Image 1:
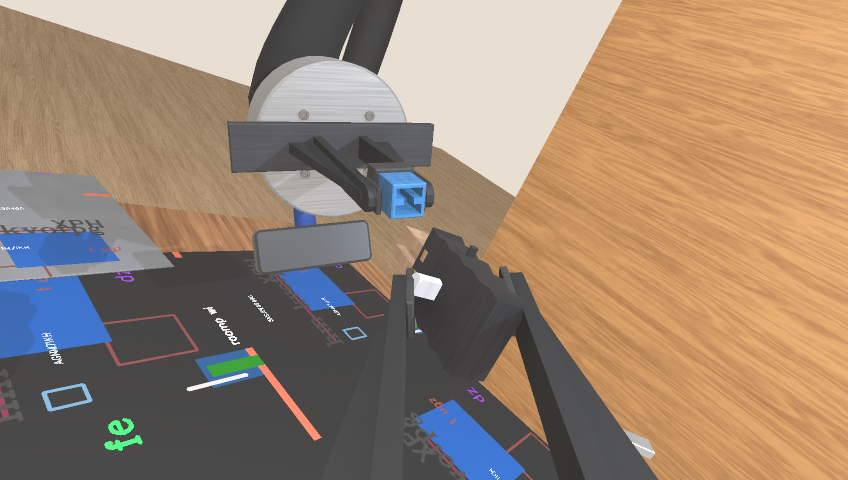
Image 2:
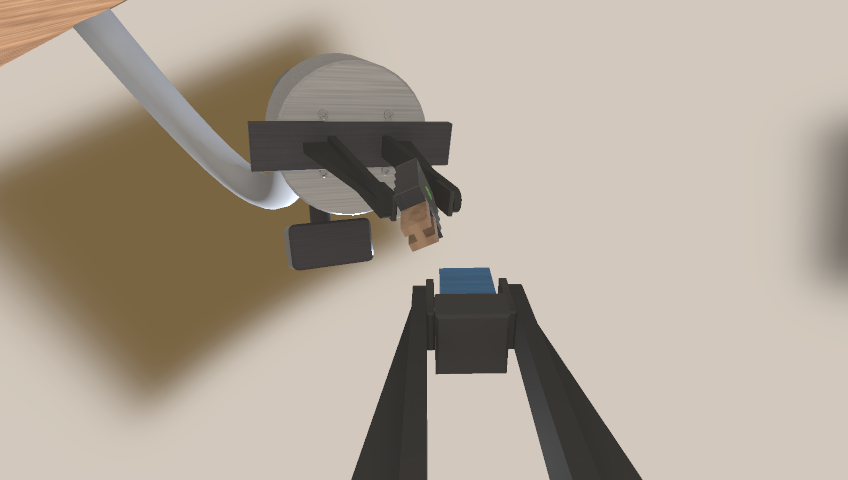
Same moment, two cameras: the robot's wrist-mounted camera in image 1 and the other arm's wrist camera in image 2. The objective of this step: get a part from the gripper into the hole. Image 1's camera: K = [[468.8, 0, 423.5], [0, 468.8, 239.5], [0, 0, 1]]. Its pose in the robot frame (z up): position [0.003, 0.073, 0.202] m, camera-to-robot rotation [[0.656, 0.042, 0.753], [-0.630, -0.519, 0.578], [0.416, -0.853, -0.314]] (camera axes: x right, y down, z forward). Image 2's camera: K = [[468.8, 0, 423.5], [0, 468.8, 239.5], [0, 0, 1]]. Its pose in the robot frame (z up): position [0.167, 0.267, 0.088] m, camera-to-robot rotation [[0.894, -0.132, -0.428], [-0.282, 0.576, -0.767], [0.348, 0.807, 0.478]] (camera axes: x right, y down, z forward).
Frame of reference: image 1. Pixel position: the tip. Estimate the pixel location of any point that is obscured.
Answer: x=411, y=243
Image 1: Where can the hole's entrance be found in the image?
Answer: x=409, y=201
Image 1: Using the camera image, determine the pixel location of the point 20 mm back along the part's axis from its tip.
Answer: x=439, y=278
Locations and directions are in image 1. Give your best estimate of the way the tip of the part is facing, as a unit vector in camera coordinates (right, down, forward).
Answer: [-0.37, -0.44, 0.82]
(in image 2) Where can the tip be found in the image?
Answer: x=420, y=235
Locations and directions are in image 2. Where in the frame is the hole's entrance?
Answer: x=463, y=288
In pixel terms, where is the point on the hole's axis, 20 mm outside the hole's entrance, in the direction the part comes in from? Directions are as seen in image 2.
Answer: x=458, y=254
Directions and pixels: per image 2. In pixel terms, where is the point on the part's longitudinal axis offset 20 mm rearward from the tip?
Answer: x=418, y=209
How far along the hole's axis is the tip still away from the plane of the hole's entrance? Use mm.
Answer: 30 mm
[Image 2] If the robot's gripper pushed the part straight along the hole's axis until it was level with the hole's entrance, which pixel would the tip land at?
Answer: x=419, y=283
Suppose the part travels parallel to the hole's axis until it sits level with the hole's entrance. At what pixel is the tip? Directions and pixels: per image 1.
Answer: x=377, y=208
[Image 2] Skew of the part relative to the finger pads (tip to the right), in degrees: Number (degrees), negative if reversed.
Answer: -21
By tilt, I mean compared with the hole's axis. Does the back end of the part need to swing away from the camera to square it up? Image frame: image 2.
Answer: Yes
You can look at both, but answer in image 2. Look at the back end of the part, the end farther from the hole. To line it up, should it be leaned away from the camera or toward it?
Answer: Away
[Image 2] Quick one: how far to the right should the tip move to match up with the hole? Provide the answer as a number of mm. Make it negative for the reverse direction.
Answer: 11
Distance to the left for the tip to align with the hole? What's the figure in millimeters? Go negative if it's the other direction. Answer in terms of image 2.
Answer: -11
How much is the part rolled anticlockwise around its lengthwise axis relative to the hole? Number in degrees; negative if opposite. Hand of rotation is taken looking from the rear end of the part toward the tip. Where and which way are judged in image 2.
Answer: -22
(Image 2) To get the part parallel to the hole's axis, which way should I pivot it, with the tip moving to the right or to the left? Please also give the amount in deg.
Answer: 2° left
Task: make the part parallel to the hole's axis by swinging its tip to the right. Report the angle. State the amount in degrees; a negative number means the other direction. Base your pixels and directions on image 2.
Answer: -2
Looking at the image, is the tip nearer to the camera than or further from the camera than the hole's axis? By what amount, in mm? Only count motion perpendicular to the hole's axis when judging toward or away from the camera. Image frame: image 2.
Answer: 2 mm nearer
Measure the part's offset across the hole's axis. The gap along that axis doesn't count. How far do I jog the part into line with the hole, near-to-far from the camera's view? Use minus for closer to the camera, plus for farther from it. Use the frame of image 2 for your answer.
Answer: +2 mm
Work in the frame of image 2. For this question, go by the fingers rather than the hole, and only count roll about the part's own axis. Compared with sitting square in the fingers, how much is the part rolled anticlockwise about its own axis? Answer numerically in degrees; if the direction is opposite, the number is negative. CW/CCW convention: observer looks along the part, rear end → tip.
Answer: -29
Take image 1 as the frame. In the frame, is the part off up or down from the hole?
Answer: down
